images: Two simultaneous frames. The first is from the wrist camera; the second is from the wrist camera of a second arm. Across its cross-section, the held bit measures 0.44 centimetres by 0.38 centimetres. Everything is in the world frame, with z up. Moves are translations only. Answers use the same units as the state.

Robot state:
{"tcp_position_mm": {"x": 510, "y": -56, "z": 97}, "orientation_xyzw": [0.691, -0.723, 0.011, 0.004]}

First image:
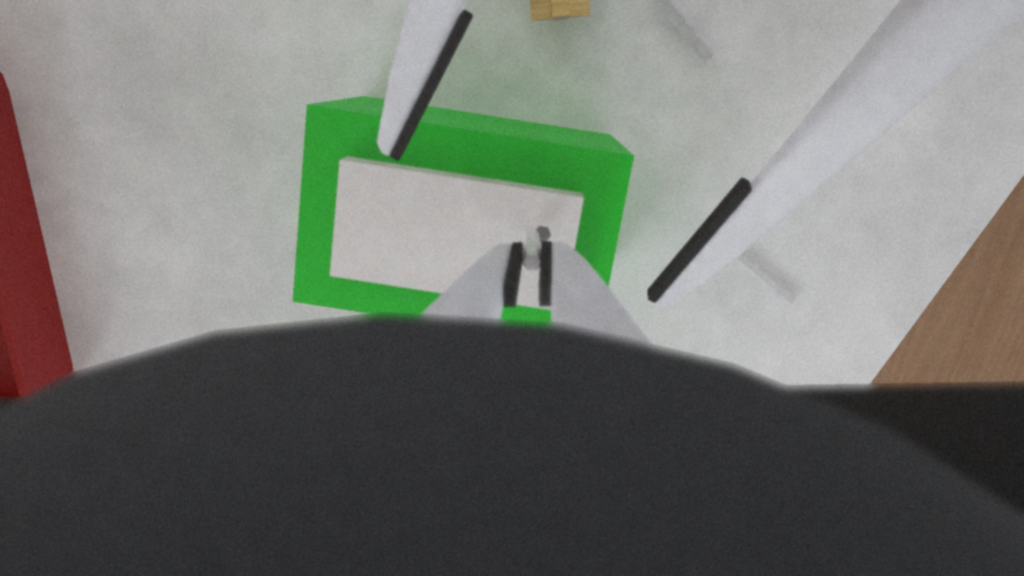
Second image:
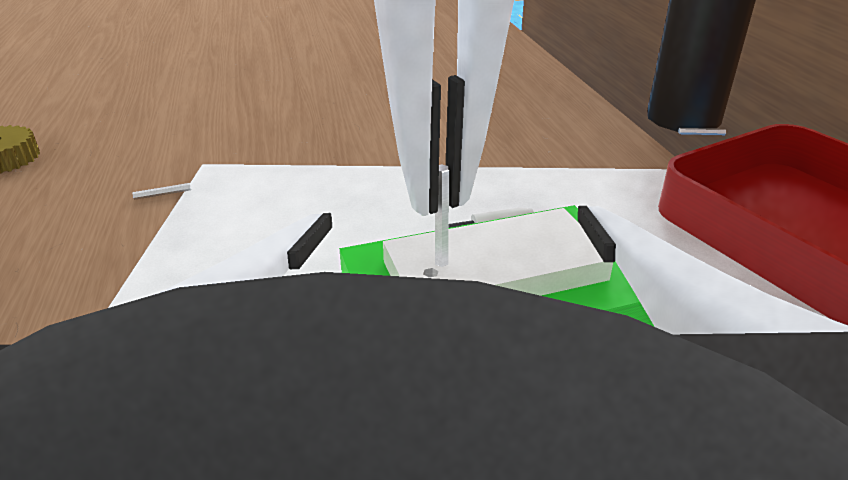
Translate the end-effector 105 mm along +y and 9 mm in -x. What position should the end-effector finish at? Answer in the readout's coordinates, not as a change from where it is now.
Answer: {"x": 501, "y": 49, "z": 97}
